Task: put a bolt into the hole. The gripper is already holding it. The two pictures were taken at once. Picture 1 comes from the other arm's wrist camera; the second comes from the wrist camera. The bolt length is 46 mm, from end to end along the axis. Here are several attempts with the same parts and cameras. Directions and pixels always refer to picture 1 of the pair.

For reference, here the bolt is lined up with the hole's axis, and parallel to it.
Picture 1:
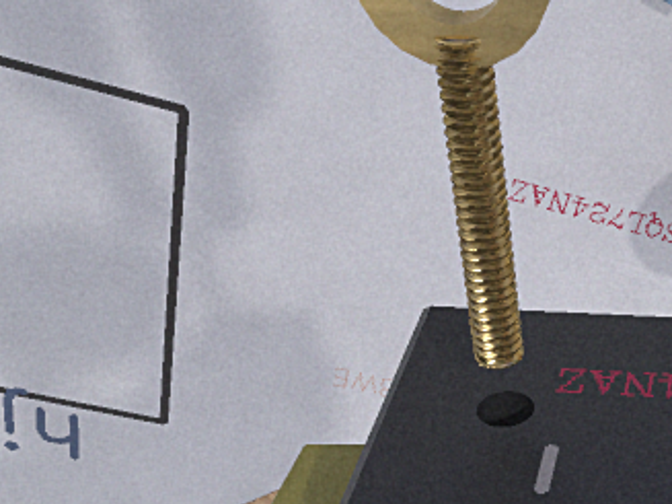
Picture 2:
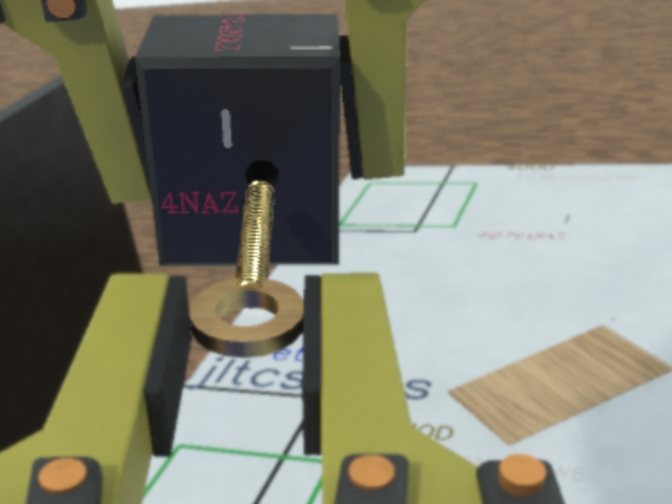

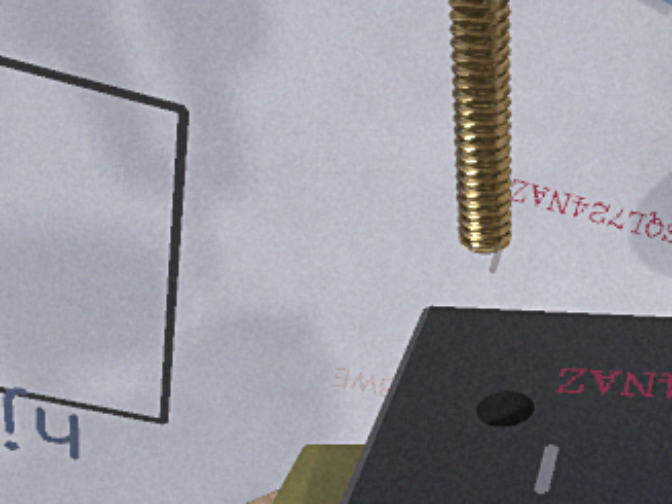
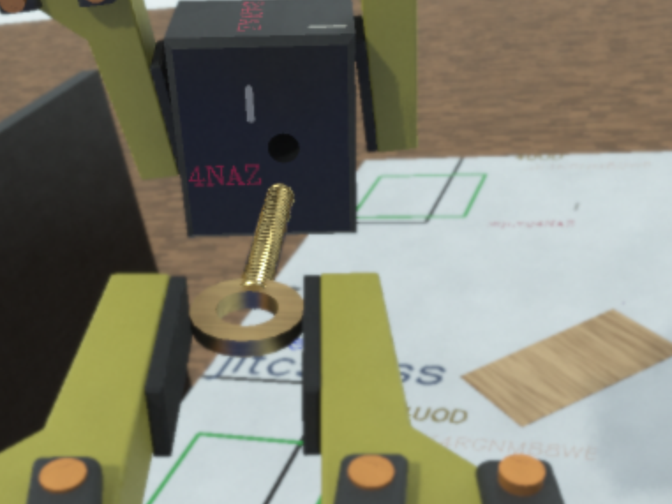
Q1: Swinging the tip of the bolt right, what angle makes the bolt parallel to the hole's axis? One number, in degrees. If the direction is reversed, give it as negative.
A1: 5
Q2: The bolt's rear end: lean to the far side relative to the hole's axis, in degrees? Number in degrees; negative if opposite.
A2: -2
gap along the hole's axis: 20 mm

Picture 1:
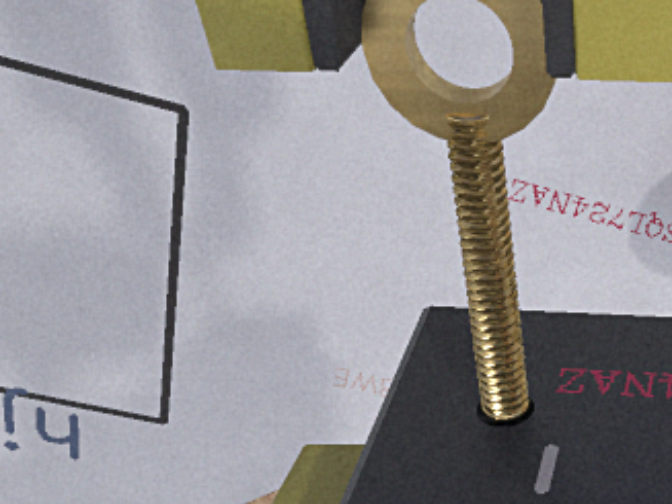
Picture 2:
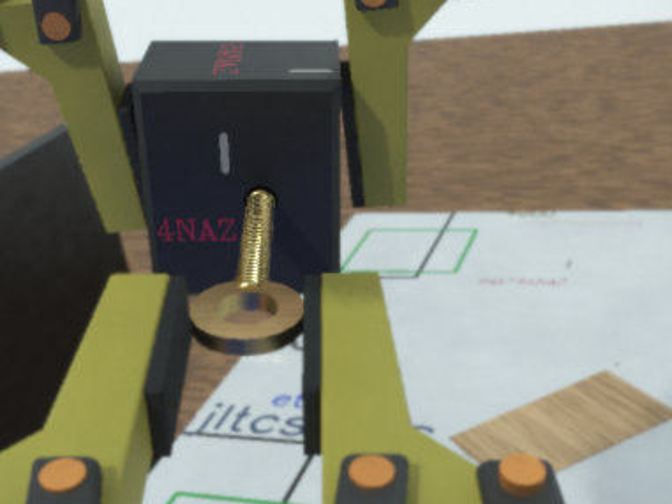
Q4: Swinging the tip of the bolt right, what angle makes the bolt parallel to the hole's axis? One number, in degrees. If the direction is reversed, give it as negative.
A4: 0
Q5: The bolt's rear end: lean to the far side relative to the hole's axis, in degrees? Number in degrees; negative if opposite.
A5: 0
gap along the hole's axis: 0 mm

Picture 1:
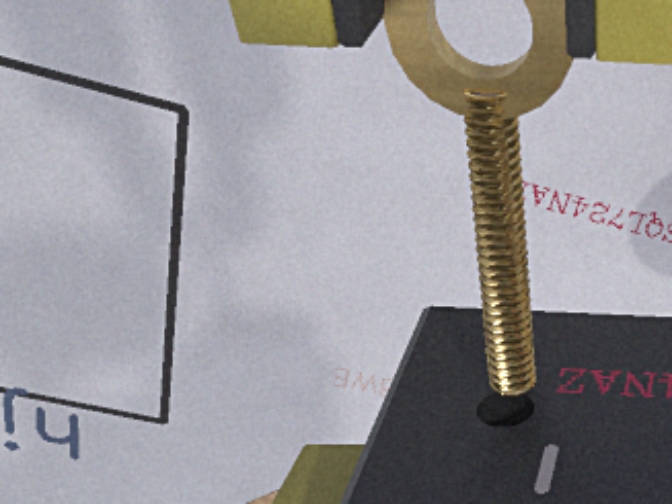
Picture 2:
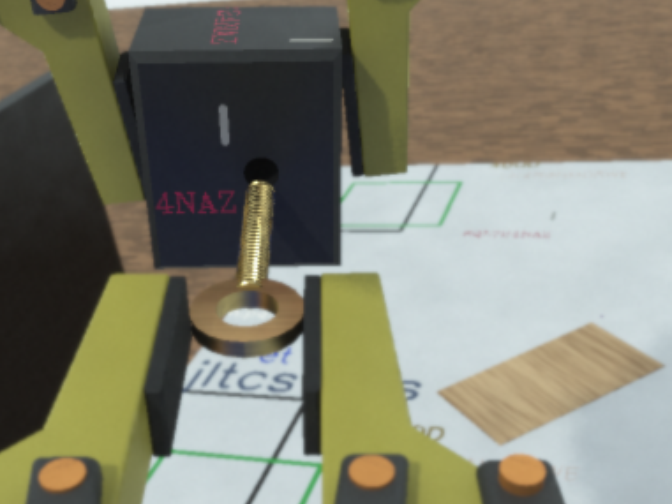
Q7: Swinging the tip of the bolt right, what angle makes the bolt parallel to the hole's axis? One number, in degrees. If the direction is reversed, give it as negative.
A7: 1
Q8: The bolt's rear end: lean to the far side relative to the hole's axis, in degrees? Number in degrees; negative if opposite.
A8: 0
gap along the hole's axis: 1 mm

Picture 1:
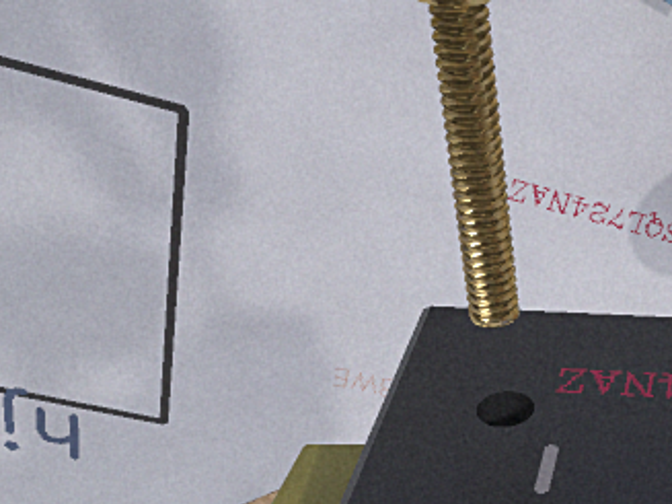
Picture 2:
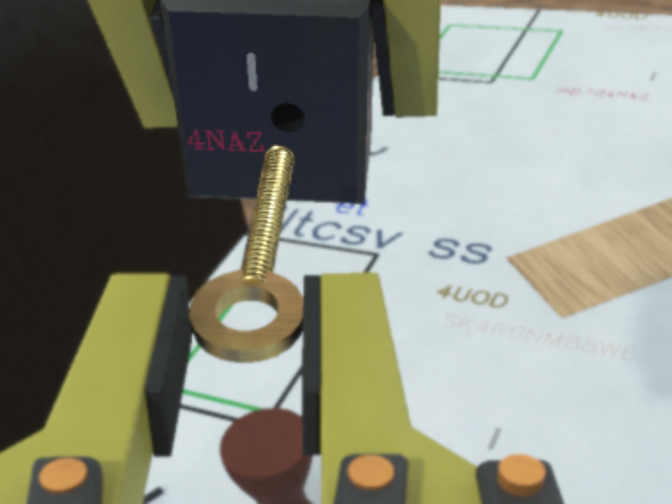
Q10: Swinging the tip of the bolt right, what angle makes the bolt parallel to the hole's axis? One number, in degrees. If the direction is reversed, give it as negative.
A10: 0
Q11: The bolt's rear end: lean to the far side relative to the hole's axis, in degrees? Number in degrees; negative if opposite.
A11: 0
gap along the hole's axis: 12 mm
